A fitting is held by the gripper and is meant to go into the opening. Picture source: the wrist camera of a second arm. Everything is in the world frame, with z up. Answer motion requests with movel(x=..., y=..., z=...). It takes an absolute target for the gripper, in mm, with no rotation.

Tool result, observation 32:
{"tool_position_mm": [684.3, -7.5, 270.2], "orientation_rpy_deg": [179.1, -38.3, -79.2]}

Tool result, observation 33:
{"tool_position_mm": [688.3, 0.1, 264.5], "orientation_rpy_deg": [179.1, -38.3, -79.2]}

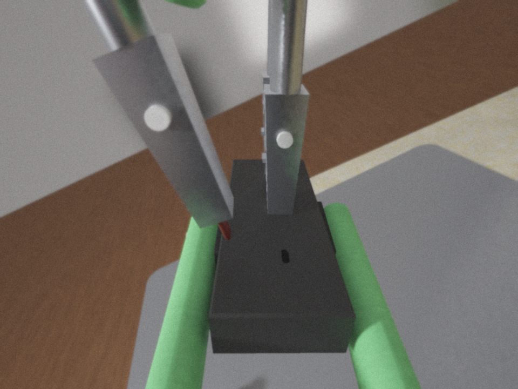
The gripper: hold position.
movel(x=688.3, y=0.1, z=264.5)

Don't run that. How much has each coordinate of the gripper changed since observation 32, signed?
[4.0, 7.6, -5.7]

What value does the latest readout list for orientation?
[179.1, -38.3, -79.2]
